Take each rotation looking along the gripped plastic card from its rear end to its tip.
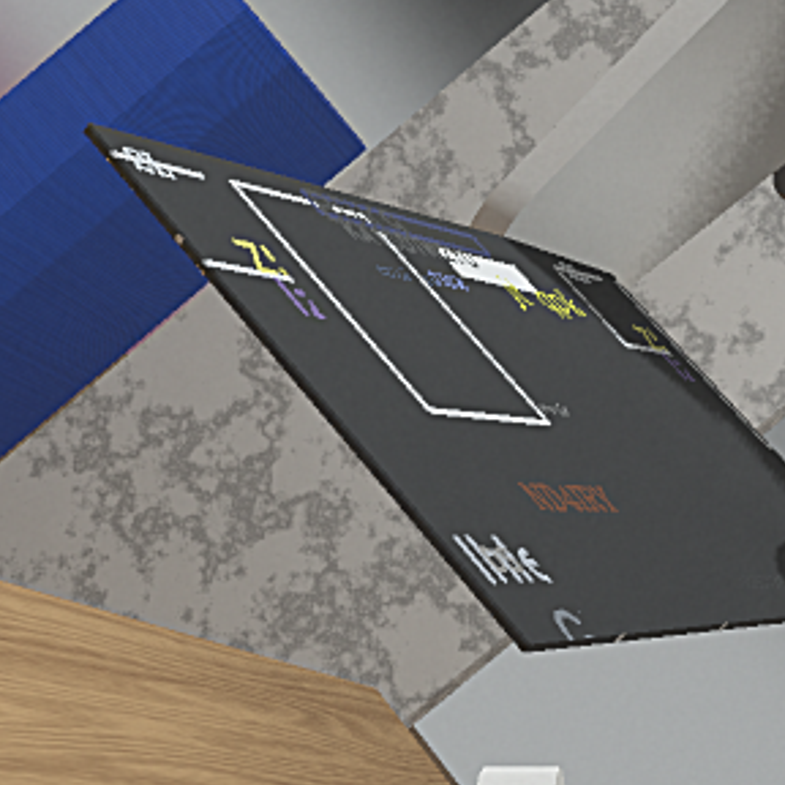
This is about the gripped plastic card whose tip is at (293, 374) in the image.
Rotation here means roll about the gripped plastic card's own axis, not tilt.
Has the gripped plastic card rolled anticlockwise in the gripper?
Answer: yes
